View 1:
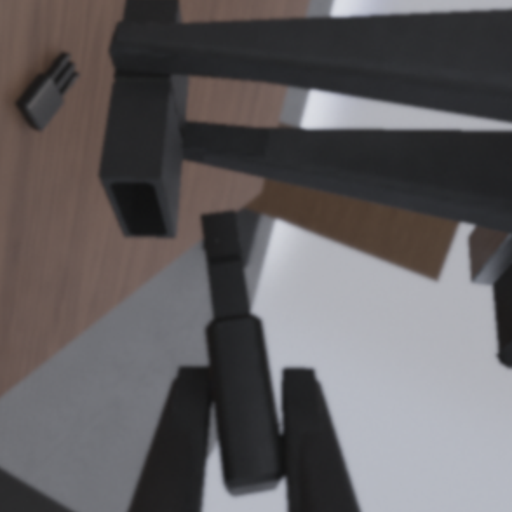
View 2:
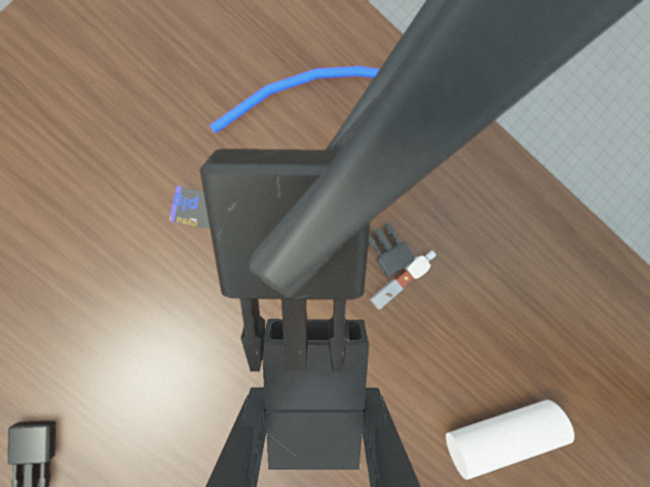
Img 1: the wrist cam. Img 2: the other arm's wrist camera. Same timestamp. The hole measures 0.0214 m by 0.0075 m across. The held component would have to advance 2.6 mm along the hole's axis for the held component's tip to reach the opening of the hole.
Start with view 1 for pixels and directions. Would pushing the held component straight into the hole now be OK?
Not yet. Tilt the held component's back end 9 deg left, pivoting on its tip. Move the held component 14 mm left and 2 mm to the near side. Then guide it straight in.
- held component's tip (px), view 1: [219, 233]
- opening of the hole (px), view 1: [140, 211]
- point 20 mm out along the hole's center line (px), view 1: [128, 322]
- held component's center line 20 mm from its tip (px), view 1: [234, 344]
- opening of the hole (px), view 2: [315, 330]
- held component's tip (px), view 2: [297, 360]
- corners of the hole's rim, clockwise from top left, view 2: [272, 321], [359, 321], [362, 340], [268, 339]
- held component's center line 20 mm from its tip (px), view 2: [293, 279]
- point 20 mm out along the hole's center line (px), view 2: [316, 253]
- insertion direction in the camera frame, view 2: [-0.02, 0.92, 0.38]
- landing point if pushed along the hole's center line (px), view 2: [297, 370]
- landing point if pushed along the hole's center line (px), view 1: [219, 220]
